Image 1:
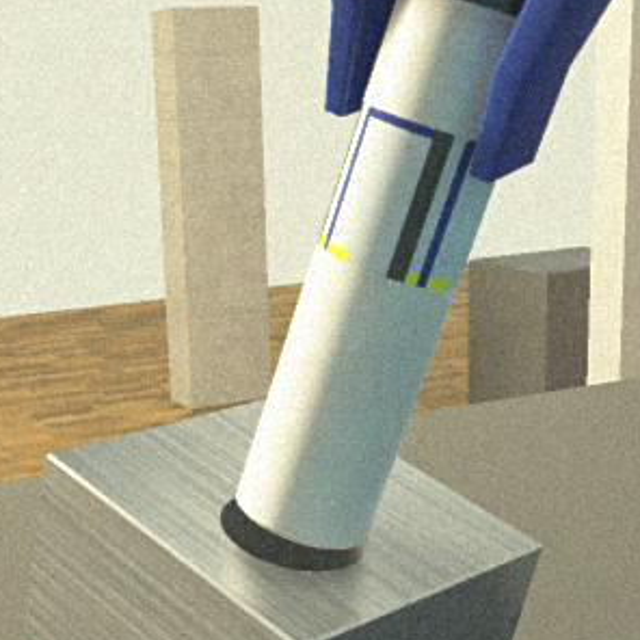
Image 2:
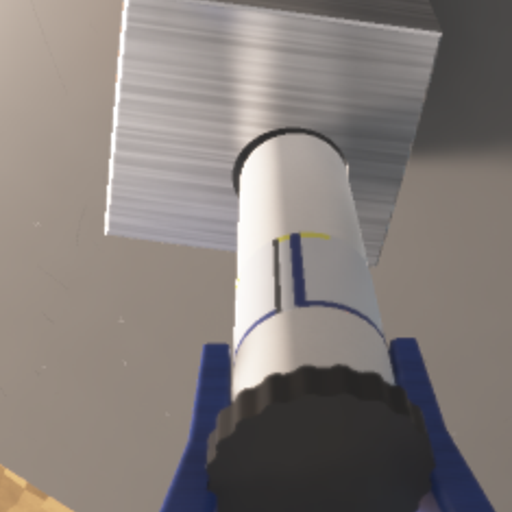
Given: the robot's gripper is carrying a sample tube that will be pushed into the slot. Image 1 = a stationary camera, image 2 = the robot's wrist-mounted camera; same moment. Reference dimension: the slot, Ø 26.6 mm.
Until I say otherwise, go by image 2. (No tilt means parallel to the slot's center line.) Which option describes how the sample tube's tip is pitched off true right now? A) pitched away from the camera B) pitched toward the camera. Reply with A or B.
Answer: A
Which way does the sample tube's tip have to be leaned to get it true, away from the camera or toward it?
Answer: Toward
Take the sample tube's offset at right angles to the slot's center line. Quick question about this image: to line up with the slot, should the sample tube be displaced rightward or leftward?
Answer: It should be displaced leftward.
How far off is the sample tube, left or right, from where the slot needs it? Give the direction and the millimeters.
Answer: 1 mm right
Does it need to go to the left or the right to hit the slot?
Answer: left
